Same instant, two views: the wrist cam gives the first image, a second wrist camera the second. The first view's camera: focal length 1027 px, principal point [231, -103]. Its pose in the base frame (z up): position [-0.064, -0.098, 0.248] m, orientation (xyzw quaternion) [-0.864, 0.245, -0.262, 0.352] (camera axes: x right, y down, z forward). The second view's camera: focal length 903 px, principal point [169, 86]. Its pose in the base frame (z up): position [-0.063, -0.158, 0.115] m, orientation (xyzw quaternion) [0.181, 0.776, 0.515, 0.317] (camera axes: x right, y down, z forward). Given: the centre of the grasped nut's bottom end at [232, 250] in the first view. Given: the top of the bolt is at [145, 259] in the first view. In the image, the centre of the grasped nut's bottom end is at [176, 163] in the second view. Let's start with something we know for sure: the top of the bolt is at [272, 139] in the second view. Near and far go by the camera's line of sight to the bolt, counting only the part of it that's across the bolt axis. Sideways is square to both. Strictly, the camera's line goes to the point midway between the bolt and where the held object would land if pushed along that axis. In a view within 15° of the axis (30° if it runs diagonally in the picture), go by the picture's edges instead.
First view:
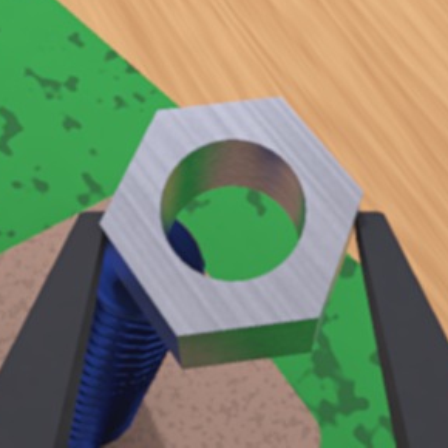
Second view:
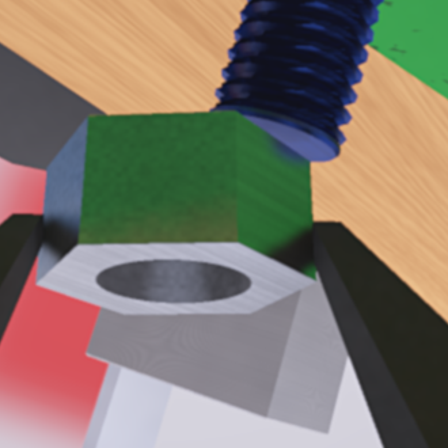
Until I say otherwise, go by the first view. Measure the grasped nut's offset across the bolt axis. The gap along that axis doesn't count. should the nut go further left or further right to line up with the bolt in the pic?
further left
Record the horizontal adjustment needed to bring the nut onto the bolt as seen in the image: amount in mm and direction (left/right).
13.7 mm left
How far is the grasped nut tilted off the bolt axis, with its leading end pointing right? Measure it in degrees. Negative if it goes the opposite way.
10
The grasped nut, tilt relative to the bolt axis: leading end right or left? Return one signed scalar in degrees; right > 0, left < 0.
10
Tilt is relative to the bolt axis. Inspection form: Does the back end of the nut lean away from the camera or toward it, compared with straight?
The back end leans 17° toward the camera.
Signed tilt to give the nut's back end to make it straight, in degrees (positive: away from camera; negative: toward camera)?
+17°
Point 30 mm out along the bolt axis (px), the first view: [186, 166]
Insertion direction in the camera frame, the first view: [-0.28, 0.74, 0.61]
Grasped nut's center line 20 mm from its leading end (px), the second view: [173, 280]
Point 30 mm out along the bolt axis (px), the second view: [221, 312]
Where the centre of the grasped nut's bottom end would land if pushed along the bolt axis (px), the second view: [192, 112]
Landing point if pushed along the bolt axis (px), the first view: [219, 276]
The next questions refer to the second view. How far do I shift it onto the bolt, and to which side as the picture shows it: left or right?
14.3 mm to the right
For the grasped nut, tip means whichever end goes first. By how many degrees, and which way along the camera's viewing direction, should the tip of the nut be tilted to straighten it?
12° toward the camera
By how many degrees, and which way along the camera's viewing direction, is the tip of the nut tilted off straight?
12° away from the camera
